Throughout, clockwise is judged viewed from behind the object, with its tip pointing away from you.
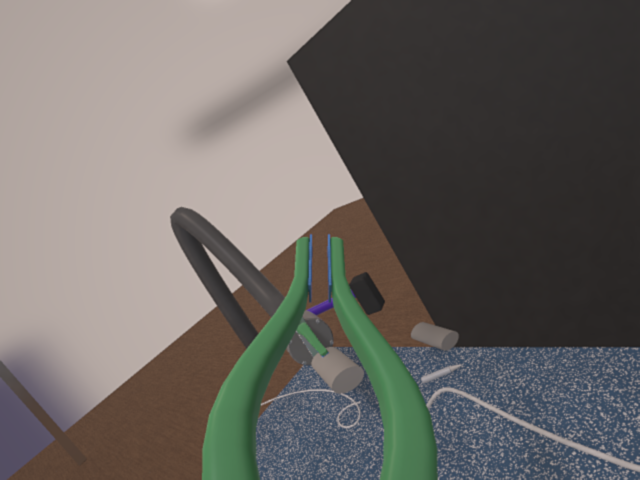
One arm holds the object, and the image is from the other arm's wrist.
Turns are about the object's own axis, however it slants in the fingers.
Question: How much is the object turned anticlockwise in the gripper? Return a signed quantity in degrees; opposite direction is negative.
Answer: 6
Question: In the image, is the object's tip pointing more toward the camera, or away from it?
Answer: toward
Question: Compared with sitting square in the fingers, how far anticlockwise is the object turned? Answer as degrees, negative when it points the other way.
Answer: 6
